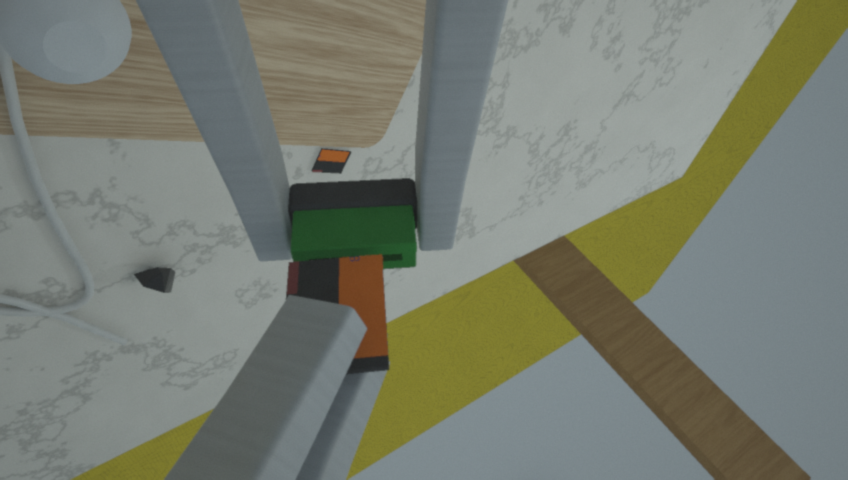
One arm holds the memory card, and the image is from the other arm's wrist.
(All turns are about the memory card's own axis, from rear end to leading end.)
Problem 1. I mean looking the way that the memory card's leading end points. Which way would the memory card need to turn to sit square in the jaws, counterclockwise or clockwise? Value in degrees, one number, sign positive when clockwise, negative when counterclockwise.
-15

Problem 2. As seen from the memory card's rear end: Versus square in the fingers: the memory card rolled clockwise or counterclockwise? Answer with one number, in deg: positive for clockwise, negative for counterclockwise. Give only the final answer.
15

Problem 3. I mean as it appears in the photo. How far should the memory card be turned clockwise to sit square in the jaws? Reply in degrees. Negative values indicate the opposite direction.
-15
